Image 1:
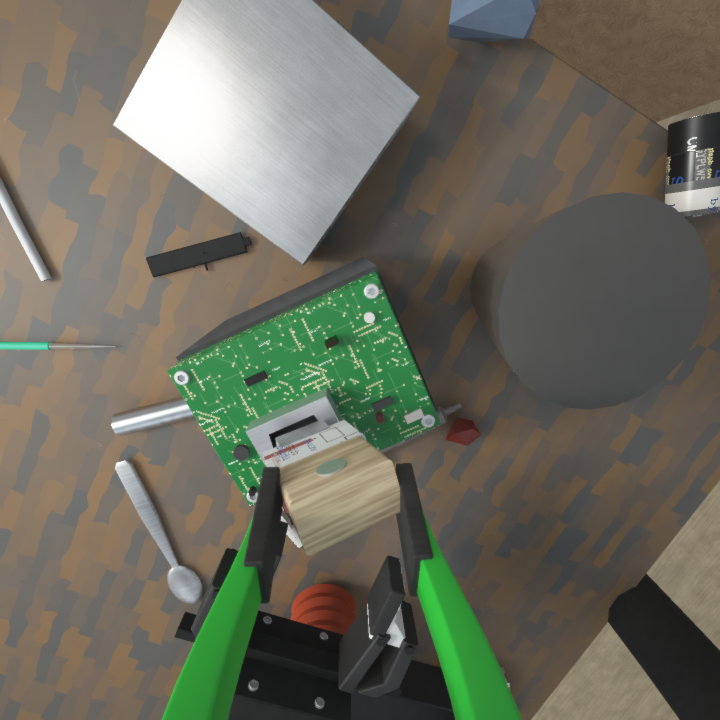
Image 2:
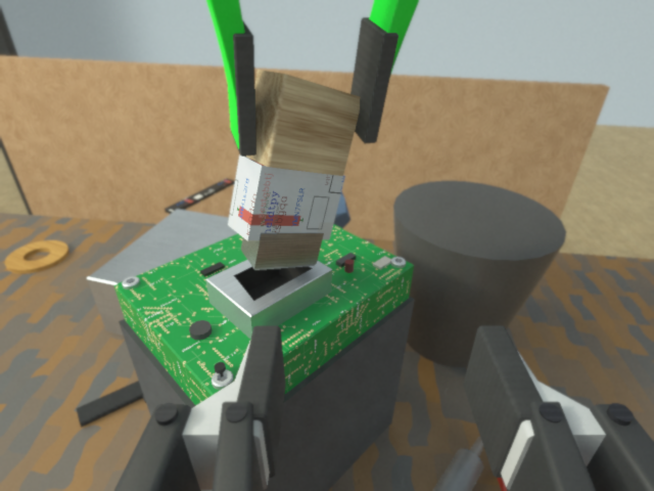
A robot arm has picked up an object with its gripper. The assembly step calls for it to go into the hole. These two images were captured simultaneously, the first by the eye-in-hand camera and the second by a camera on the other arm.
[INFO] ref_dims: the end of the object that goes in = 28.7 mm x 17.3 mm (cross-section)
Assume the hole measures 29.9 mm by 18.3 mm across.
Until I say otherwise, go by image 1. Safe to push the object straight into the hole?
No. Swing the object's tail end 14° to the left and 12° away from the viewer, pivoting on its tip. Twist it 9° anticlockwise, as seen from its tail end. Move the object 2.3 mm to the left and 1.2 mm away from the viewer. Then slide it straight in.

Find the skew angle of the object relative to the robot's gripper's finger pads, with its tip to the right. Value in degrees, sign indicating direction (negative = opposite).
-16
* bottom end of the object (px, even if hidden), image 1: (304, 445)
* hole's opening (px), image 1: (299, 440)
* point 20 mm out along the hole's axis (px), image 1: (296, 461)
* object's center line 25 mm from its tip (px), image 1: (317, 462)
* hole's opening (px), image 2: (270, 273)
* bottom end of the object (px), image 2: (275, 259)
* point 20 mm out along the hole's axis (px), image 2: (267, 231)
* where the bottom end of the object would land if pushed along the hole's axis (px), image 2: (275, 271)
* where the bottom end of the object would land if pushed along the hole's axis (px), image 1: (305, 439)
